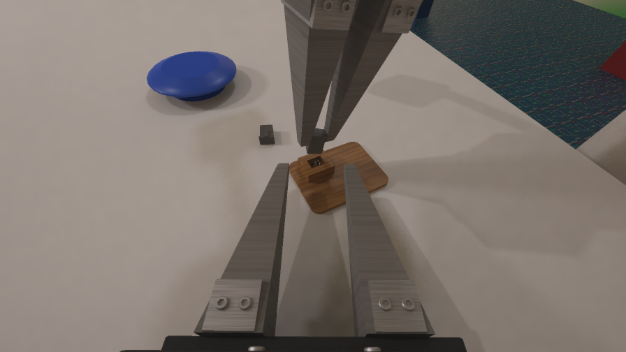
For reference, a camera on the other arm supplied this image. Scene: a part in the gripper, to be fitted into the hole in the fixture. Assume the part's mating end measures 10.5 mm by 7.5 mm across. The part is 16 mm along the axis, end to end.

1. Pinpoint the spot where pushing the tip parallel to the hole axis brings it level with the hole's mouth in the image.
(313, 158)
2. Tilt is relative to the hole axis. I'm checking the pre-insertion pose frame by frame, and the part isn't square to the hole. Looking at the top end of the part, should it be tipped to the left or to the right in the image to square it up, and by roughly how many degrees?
To the left, about 9°
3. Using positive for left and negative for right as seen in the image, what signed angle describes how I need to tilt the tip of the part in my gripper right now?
-9°
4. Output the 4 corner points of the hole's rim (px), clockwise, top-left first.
(306, 160), (320, 155), (325, 163), (311, 168)
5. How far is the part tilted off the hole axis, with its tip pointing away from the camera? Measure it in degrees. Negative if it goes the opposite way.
-4
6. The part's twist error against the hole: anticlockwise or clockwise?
The twist error is clockwise.
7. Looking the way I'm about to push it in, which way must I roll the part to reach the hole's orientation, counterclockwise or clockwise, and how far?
Counterclockwise, 18°.
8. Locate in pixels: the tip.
(313, 150)
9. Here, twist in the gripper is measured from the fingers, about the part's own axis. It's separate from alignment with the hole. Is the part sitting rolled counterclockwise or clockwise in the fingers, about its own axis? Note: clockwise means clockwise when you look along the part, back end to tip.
clockwise
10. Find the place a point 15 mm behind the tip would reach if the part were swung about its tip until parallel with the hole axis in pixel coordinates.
(314, 134)
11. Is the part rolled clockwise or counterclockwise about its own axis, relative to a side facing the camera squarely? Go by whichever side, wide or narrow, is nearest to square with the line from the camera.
counterclockwise
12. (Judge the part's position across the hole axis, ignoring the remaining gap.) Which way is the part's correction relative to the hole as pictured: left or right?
Right
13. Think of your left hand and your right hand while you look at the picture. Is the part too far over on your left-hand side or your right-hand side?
It's too far over on the left-hand side.
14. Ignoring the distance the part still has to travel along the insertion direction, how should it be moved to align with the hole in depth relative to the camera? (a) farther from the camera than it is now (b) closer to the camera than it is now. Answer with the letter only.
b
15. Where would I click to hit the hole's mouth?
(316, 161)
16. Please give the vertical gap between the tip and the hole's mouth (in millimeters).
8 mm
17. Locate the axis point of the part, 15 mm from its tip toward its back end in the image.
(317, 133)
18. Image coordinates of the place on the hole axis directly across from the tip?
(316, 154)
